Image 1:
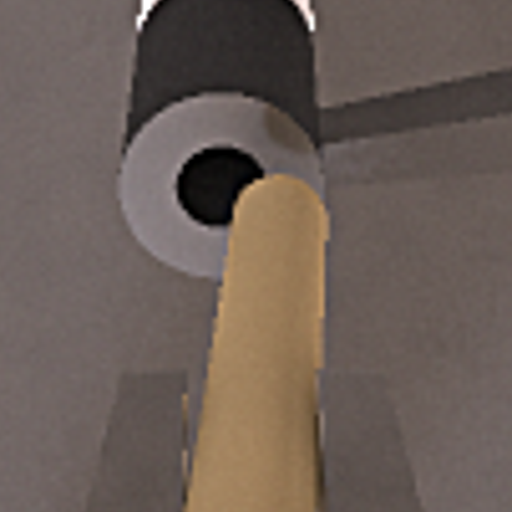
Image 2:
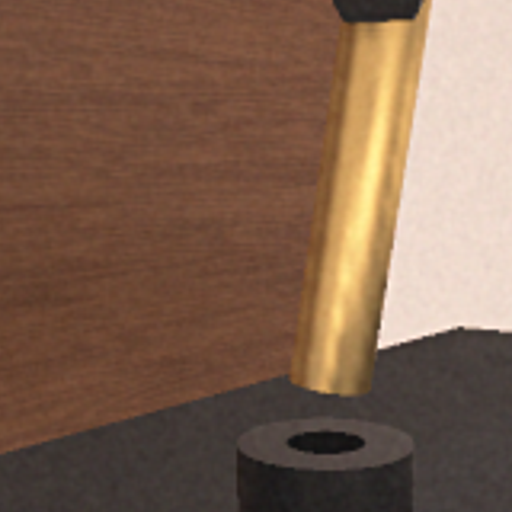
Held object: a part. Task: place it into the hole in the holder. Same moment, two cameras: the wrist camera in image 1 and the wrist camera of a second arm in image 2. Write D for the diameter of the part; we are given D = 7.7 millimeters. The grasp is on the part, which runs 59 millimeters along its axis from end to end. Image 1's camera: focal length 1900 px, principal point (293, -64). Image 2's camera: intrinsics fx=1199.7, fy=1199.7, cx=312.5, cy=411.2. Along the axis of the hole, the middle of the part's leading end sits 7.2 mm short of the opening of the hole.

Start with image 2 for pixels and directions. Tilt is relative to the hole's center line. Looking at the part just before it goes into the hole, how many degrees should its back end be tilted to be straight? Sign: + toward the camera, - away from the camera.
+2°

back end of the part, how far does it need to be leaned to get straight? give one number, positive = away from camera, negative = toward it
-2°

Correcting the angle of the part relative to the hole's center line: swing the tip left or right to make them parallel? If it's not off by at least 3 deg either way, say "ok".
Right

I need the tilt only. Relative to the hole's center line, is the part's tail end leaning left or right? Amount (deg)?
Right, 8 deg

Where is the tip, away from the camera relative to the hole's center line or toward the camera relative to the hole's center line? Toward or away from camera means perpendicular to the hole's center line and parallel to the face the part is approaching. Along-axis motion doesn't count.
Toward

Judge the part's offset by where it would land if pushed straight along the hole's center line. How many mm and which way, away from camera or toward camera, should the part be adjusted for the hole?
5 mm away from the camera.
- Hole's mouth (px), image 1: (221, 187)
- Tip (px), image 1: (279, 219)
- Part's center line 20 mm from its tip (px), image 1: (269, 322)
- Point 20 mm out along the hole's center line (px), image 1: (219, 312)
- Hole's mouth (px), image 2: (325, 442)
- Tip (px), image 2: (329, 384)
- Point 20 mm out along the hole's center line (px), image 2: (327, 241)
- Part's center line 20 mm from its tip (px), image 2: (362, 170)
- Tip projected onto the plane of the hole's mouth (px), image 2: (328, 457)
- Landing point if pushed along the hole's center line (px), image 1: (278, 178)

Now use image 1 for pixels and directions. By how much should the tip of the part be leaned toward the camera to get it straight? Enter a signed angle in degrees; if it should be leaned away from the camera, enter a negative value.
8°
